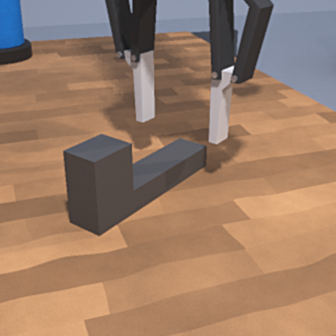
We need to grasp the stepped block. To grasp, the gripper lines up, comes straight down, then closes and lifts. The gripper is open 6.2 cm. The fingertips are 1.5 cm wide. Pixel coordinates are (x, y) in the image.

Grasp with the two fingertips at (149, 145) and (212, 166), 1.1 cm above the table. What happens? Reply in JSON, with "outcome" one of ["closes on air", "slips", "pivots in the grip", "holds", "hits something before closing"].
{"outcome": "holds"}
